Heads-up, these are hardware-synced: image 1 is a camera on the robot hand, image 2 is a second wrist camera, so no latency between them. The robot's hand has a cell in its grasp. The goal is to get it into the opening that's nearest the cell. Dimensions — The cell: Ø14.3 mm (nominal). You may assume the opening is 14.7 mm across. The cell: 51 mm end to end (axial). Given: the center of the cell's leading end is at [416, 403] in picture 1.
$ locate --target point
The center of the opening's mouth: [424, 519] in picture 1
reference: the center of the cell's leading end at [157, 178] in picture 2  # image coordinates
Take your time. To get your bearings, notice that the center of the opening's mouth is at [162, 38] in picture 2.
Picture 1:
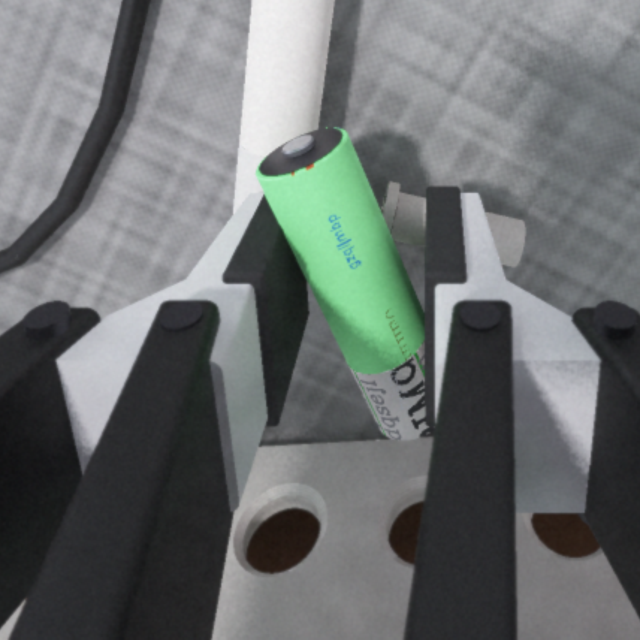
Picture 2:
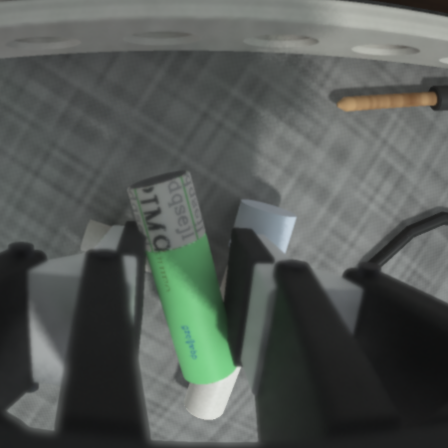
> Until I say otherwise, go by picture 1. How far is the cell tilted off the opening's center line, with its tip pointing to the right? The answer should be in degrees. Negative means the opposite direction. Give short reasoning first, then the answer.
Tip at [416, 403]
50 mm back along its center line: [300, 150]
If it were straight, that would be at [387, 133]
The difference has a component of 89.2 px to the left
At about 6.97 px/mm, that's 89.2 / 6.97 = 12.8 mm
Its rear end leans asin(12.8 / 50) = 15° that way, so its tip points to the right
So: 15
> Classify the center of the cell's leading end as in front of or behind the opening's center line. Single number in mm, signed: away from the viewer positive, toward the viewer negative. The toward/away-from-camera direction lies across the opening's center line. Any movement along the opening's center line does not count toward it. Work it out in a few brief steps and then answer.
Picture 1: tip at [416, 403], opening at [424, 519]
Picture 2: tip at [157, 178], opening at [162, 38]
Let g be the gap along the axis, d the offset away from picture 1's camera, and s the offset to the right in picture 1
s ≈ 0.8 mm
In picture 1 it looks 15.8 mm out along the axis: 0.59 g + 0.81 d = 15.8
In picture 2 it looks 30.4 mm out along the axis: 0.98 g + 0.17 d + 0.02 s = 30.4
Solving: g = 31.6 mm, d = -3.5 mm
So: -3.5
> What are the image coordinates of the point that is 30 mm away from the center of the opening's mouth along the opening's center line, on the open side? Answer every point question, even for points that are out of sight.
[410, 395]
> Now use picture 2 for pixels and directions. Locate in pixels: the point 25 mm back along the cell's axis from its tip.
[186, 281]
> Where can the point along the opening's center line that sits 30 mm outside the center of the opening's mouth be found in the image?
[163, 170]
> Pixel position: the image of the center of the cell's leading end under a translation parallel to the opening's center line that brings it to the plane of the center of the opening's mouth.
[156, 36]
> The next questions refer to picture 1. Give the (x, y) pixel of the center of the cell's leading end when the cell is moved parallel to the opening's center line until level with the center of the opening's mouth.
[430, 537]
